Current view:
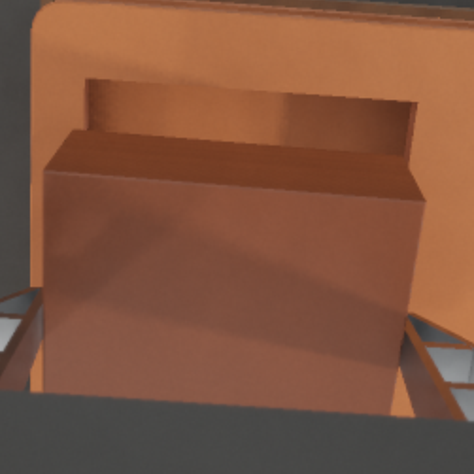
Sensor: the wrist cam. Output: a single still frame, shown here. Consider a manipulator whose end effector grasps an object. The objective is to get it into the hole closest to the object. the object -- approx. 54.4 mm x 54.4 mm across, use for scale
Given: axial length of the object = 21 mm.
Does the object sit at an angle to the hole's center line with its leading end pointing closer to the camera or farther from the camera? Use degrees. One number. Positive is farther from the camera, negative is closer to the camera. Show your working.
If it were straight, the object would be seen about 26° from end-on
It's seen about 28° from end-on
Its rear end leans 28 - 26 = 2° farther from the camera, so its leading end points closer to the camera
Answer: -2
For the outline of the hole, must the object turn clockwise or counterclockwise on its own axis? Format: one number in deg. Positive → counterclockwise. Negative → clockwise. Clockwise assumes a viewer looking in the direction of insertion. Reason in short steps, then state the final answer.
Across its leading end, its midline runs from (71, 275) to (379, 301)
Matched to the hole, that would run from (71, 275) to (379, 301)
So it's rolled about 0°
Answer: 0
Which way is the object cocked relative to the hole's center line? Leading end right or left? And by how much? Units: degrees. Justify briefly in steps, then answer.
Leading end at (225, 288)
20 mm back along its center line: (220, 350)
If it were straight, that would be at (225, 346)
The difference has a component of 5.0 px left
At about 6.55 px/mm, that's 5.0 / 6.55 = 0.8 mm
Its rear end leans asin(0.8 / 20) = 2° that way, so its leading end points right
Answer: Right, 2°
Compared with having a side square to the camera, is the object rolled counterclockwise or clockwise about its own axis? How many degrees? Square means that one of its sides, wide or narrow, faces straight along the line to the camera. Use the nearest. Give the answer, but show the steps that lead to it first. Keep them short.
Across its leading end, its midline runs from (71, 275) to (379, 301)
Square to the camera, that would run from (71, 276) to (379, 301)
So it's rolled about 0°
Answer: 0°
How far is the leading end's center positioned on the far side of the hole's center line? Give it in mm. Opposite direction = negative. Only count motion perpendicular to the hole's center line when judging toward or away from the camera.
2.6
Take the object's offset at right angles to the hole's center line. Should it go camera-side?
Yes.
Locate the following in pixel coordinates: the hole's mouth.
(238, 244)
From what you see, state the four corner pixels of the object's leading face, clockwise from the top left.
(73, 128), (402, 155), (359, 430), (69, 405)
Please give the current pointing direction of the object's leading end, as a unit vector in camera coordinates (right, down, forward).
[0.04, -0.33, 0.94]
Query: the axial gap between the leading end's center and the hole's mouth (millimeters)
13.8 mm
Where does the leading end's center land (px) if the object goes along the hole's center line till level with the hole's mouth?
(225, 257)
